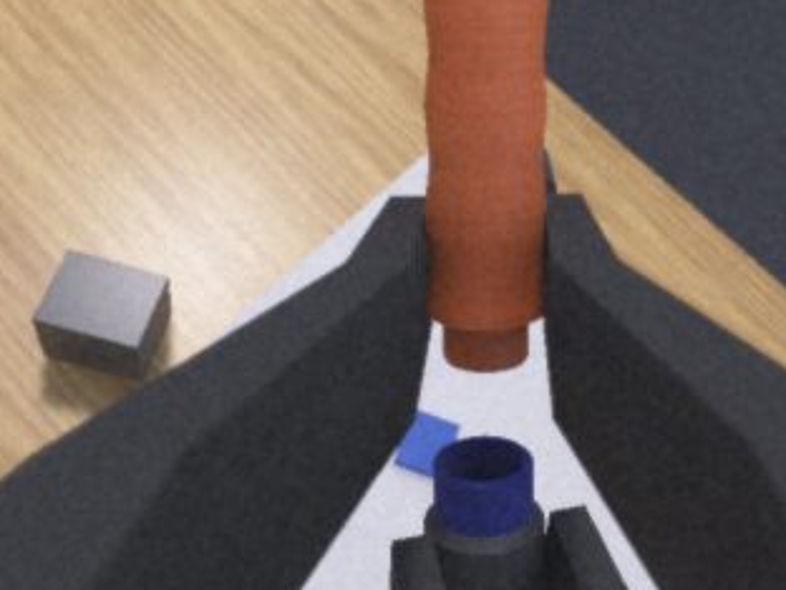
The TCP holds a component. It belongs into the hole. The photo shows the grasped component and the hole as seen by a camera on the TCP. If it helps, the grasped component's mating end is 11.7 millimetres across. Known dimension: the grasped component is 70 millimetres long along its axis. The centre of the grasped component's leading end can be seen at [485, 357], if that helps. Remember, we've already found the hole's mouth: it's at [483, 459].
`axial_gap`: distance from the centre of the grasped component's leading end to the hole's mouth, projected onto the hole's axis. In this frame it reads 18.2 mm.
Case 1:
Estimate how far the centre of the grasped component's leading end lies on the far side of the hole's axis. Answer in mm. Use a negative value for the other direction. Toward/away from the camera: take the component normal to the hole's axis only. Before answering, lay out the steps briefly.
Leading end at [485, 357], hole at [483, 459]
Gap along the axis ≈ 18.2 mm
Pushed straight in, it lands at [487, 480]
Its miss has a component of 21.3 px toward the camera
Scale that way ≈ 3.71 px/mm
Offset = 21.3 / 3.71 = 5.7 mm
So: -5.7

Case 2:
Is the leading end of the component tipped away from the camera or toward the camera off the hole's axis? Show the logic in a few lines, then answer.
If it were straight, the component would be seen about 66° from end-on
It's seen about 69° from end-on
Its back end leans 69 - 66 = 3° away from the camera, so its leading end points toward the camera
So: toward
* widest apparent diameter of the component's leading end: 81 px
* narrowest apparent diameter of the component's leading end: 30 px
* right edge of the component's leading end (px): [526, 357]
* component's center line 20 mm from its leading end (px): [485, 213]
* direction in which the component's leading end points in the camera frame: [0.00, 0.99, 0.12]
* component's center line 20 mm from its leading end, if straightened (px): [483, 215]
